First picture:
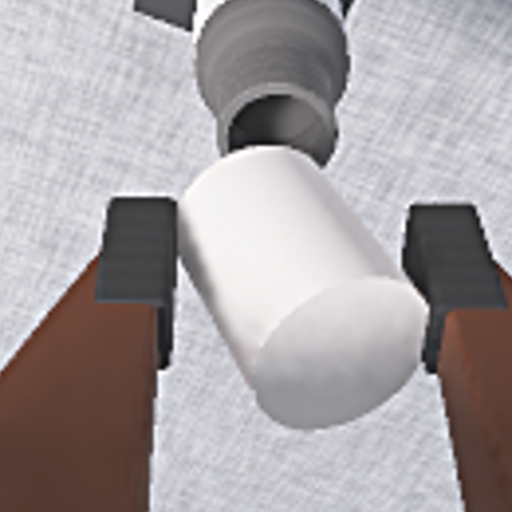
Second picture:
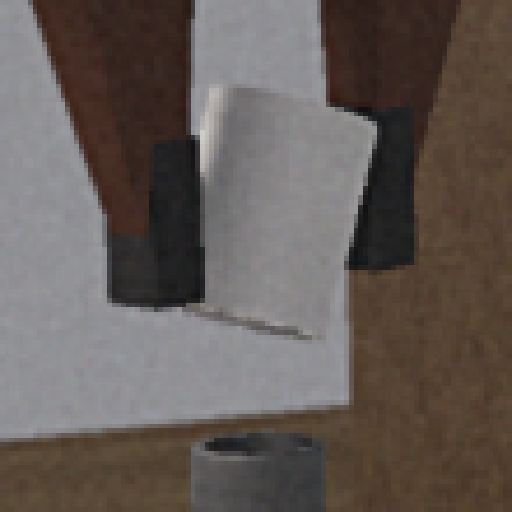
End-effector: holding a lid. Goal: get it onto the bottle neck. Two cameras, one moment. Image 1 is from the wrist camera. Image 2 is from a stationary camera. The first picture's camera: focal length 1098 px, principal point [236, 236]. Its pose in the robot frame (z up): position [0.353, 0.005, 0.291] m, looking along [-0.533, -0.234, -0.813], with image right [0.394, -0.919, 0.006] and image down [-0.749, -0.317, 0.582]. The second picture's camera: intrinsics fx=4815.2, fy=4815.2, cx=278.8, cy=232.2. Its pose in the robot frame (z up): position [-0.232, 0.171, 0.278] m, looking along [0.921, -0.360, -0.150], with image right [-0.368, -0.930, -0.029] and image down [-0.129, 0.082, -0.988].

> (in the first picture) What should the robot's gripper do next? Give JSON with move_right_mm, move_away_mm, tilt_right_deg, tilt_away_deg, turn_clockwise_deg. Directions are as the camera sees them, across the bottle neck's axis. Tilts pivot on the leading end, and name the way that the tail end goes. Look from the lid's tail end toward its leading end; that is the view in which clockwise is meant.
{"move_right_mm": 3.7, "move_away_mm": -1.7, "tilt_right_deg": -20, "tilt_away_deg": -2, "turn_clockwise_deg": 0}

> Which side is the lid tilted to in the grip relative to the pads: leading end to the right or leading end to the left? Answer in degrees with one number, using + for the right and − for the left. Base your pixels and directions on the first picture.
-20

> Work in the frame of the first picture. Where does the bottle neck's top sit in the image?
[277, 138]

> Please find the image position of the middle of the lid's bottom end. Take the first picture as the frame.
[251, 217]

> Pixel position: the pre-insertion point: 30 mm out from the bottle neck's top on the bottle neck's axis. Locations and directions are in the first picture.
[287, 280]

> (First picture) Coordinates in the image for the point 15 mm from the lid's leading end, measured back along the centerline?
[301, 292]

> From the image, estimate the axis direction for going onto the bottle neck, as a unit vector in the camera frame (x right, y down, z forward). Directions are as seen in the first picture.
[-0.01, -0.58, 0.81]

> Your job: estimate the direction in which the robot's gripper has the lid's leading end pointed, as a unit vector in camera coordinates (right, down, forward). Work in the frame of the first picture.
[-0.35, -0.56, 0.75]

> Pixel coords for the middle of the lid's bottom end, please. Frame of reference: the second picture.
[243, 323]

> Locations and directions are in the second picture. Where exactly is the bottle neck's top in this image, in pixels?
[257, 444]

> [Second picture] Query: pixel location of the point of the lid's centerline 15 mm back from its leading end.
[272, 198]

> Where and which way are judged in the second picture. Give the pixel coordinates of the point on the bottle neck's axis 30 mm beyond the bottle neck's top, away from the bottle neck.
[249, 192]

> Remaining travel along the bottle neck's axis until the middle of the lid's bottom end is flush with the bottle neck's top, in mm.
15 mm

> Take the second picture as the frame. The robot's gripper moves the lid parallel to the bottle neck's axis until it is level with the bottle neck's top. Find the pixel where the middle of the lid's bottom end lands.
[247, 450]

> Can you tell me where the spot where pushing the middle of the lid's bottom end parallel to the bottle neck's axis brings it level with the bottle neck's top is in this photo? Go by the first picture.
[249, 151]

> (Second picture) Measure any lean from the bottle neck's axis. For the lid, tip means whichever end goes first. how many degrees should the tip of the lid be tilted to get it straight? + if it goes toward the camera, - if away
-14°
